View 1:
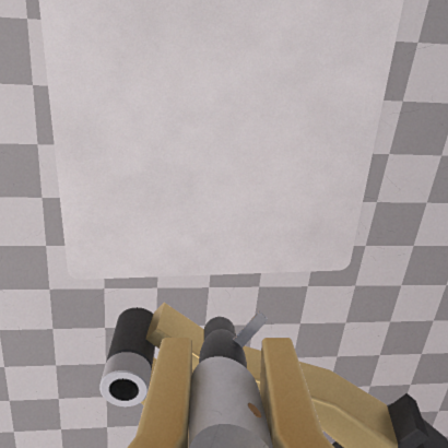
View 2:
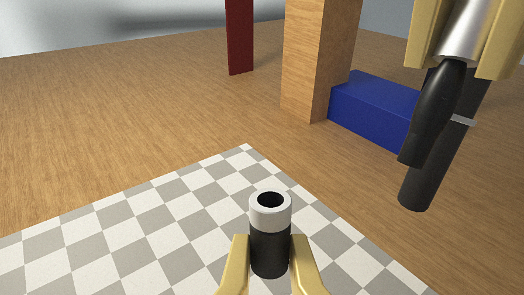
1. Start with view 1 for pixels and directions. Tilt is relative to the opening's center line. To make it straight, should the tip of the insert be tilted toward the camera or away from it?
The tip should be tilted 21.2° toward the camera.

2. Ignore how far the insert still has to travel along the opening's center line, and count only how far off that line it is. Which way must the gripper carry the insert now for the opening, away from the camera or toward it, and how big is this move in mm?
Away from the camera, 37 mm.

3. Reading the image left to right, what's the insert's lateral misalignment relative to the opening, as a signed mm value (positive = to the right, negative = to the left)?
+24 mm

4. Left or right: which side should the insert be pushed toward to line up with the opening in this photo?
left
